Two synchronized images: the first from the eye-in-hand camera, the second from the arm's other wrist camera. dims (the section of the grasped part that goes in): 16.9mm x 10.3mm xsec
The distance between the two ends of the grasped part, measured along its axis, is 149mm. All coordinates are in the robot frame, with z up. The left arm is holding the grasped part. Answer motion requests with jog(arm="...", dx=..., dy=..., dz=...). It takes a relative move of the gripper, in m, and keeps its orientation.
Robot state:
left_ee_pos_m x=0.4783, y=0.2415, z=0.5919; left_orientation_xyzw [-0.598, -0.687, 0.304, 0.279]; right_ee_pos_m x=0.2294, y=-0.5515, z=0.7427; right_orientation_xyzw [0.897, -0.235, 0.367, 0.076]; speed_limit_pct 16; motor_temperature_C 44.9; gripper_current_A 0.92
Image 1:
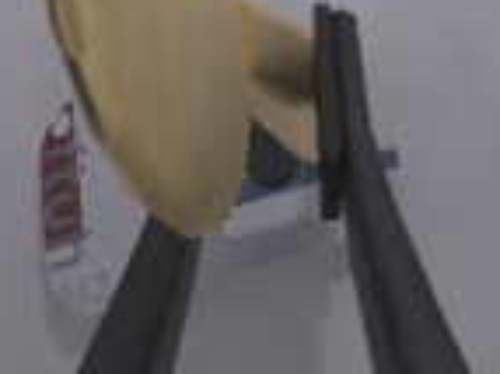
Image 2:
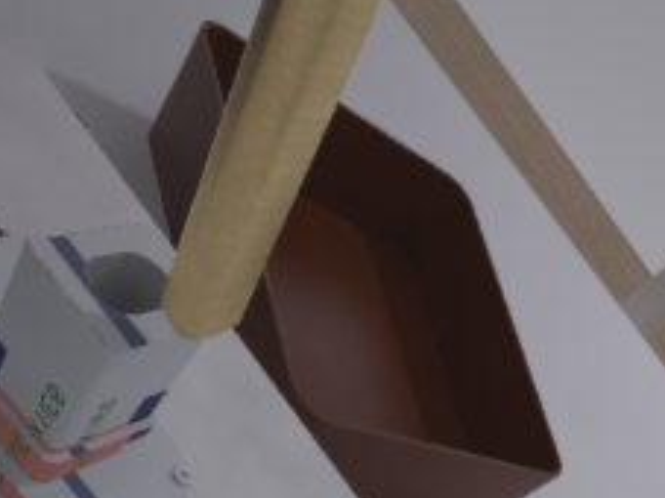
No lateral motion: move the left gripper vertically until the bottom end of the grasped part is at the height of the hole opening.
jog(arm="left", dx=0.0000, dy=0.0000, dz=-0.0078)
